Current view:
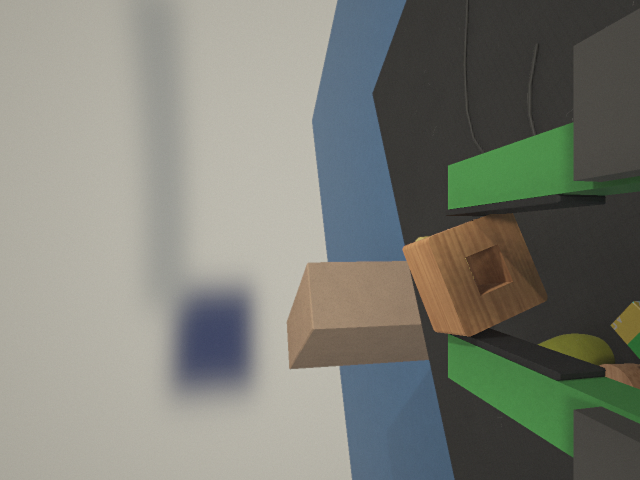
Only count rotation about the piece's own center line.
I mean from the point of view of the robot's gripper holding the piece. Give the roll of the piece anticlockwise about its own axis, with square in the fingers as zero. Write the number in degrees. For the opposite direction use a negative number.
19
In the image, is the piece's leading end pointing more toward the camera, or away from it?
away
